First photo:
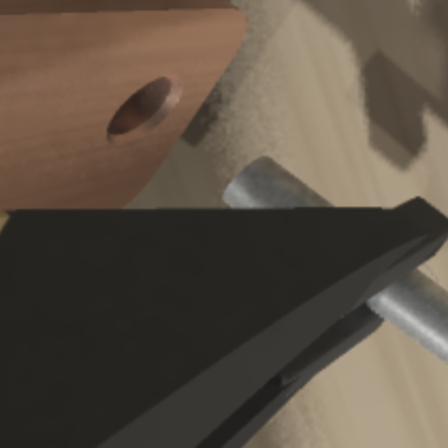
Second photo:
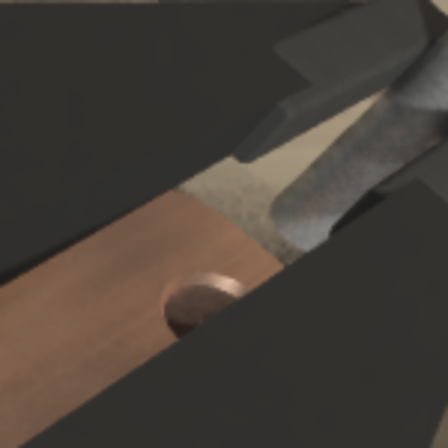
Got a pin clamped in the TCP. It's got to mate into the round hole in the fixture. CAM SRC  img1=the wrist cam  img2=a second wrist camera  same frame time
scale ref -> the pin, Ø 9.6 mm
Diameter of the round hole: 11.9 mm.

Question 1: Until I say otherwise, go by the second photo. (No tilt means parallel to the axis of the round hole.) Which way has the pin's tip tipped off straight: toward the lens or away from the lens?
Toward the lens, by 2°.

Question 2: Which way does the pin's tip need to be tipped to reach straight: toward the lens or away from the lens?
Away from the lens, by 2°.

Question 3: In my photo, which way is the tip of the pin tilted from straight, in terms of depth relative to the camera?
Toward the camera

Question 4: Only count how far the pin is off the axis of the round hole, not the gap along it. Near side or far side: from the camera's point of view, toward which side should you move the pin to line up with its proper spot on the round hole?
Near side

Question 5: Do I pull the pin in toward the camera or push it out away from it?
Pull it in toward the camera, 0.9 mm.

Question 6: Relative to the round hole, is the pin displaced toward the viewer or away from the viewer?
Away from the viewer
